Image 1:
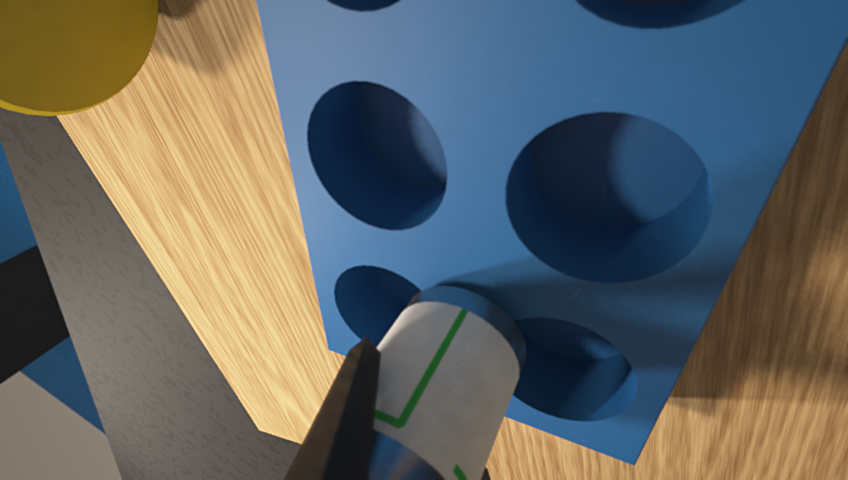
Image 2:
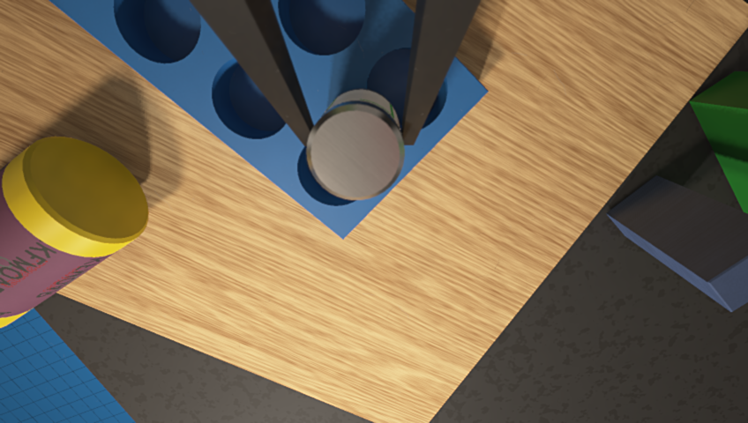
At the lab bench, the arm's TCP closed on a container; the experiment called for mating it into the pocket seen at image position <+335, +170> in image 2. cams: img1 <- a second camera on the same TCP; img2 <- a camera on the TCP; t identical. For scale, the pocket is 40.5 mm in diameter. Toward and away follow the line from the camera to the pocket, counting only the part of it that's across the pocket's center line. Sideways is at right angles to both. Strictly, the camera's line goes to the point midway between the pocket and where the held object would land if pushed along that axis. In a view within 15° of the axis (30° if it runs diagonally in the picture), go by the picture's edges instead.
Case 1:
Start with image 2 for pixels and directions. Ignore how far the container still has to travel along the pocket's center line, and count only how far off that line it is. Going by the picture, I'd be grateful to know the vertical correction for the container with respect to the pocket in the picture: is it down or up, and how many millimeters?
Down, 23.8 mm
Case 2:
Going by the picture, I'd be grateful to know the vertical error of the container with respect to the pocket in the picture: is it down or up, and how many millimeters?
Up, 23.8 mm
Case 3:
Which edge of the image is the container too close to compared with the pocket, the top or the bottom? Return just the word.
top
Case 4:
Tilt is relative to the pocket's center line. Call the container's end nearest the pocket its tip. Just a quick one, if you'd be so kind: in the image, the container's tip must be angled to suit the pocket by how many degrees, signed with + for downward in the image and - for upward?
+1.9°
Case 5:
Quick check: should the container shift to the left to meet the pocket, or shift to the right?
It should shift to the left.
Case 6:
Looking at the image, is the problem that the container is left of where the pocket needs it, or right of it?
It's right of it.
